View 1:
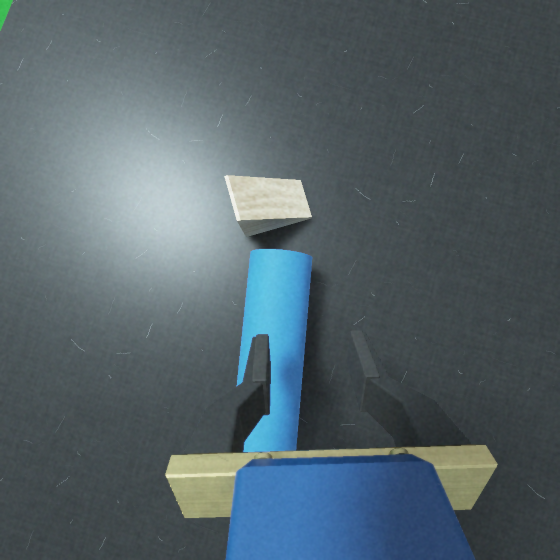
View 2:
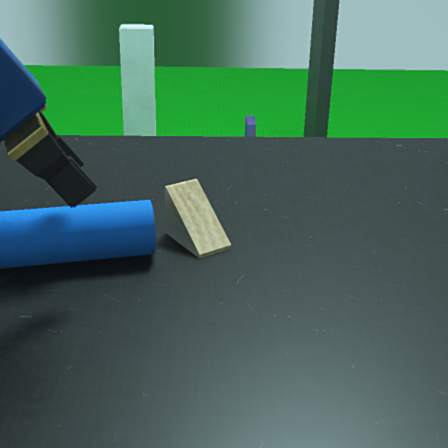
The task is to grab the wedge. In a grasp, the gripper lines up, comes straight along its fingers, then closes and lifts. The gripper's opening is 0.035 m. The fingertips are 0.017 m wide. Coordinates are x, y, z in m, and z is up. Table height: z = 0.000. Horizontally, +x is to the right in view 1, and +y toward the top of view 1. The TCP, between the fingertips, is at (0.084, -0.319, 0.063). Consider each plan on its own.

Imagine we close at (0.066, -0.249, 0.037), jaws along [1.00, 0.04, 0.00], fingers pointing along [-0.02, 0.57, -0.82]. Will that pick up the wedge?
No.

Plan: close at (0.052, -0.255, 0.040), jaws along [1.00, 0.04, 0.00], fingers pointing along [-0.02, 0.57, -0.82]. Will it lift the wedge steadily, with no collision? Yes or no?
No
